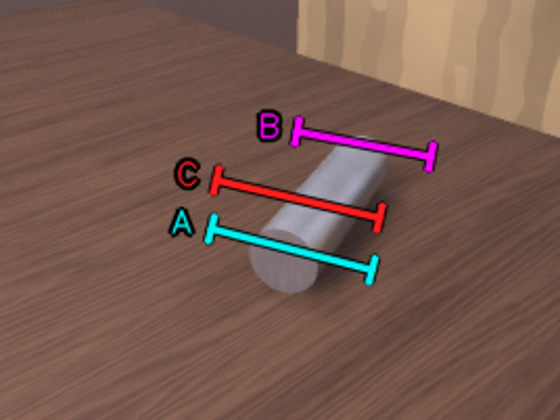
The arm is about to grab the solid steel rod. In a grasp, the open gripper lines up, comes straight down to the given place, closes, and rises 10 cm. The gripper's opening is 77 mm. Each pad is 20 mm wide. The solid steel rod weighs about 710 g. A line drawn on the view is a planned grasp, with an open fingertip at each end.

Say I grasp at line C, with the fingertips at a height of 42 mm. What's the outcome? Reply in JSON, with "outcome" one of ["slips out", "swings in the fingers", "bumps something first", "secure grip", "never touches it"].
{"outcome": "never touches it"}
